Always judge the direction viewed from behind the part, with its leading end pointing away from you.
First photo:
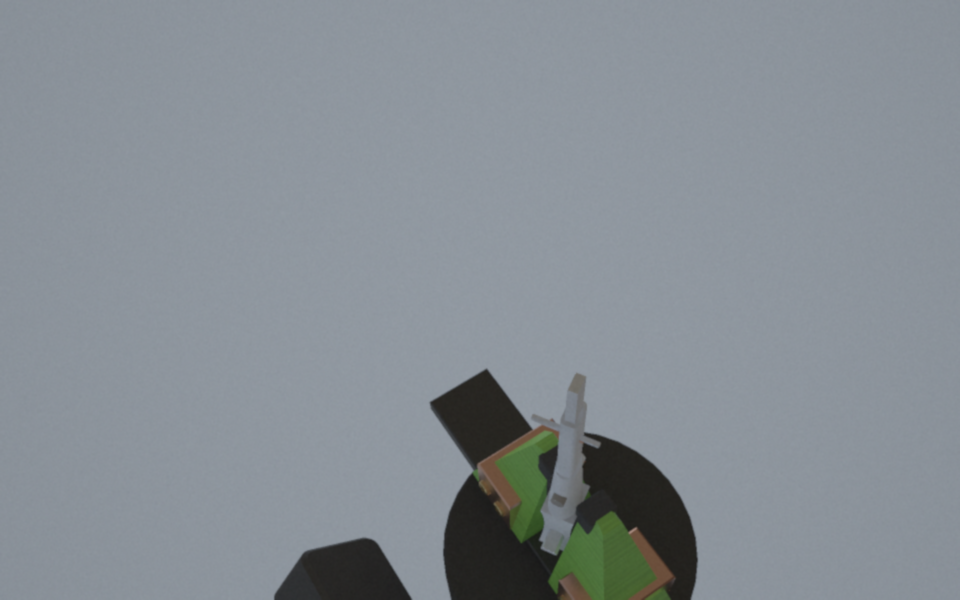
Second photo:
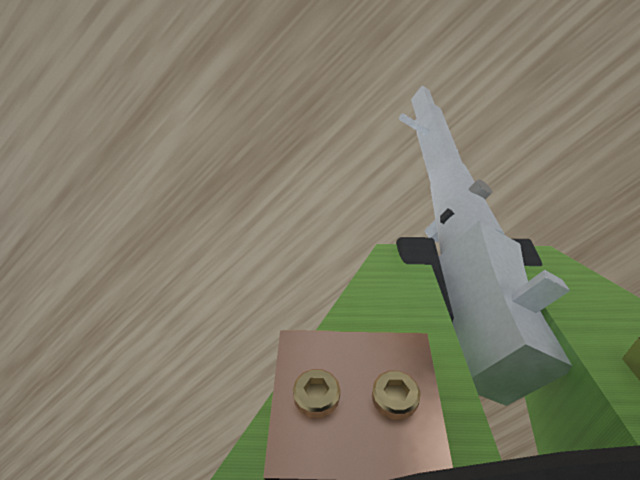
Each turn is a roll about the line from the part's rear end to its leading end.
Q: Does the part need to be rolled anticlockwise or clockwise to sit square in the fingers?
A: anticlockwise
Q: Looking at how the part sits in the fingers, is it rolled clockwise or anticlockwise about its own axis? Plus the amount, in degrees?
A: 32 deg clockwise
